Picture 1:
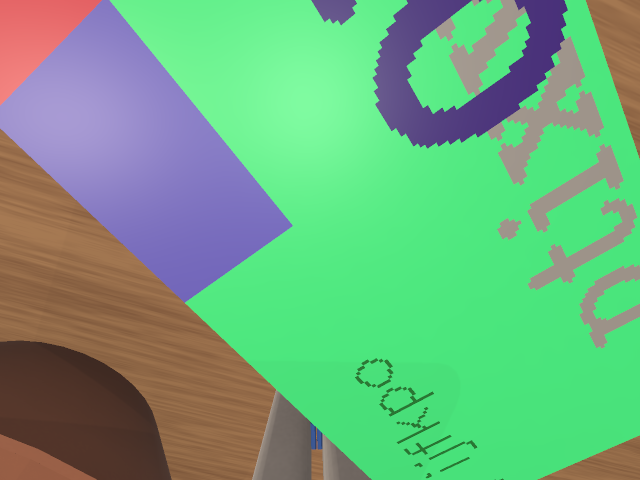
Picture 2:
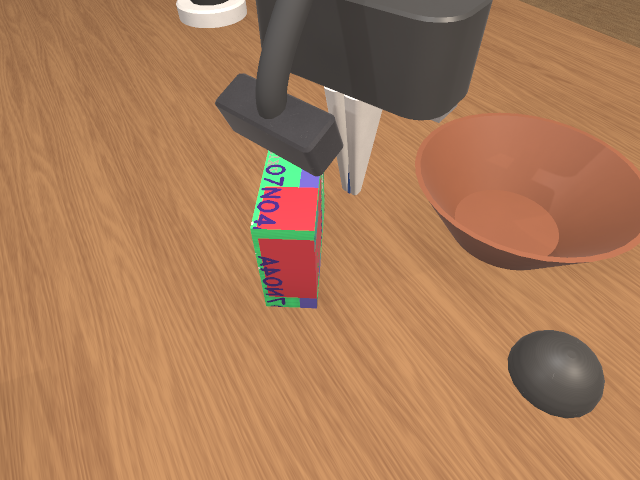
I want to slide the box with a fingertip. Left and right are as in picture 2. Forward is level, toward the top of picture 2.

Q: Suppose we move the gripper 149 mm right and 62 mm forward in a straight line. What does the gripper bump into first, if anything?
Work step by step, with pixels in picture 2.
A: Path of the gripper's tip: (351, 190) to (528, 138)
Height above the table: 15 mm to 15 mm
After 43 mm, a finger hits the bowl at (423, 140).
Answer: The bowl
